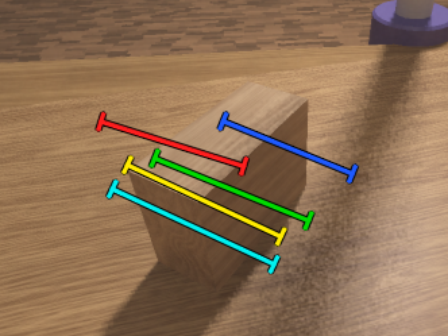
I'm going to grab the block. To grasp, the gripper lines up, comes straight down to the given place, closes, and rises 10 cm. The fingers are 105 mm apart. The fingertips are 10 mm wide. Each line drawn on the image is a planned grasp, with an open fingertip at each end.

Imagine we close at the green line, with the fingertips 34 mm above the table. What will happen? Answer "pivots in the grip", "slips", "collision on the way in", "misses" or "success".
success
